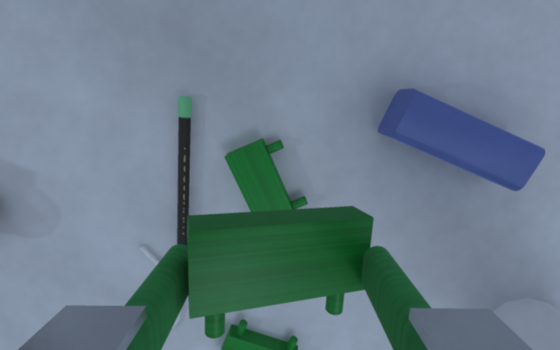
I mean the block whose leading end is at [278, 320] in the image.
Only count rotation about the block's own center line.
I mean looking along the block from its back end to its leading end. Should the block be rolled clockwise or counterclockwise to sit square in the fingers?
clockwise
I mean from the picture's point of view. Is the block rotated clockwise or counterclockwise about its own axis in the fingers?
counterclockwise
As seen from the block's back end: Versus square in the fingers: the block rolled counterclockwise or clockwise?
counterclockwise
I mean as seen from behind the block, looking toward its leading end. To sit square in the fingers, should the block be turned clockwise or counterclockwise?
clockwise
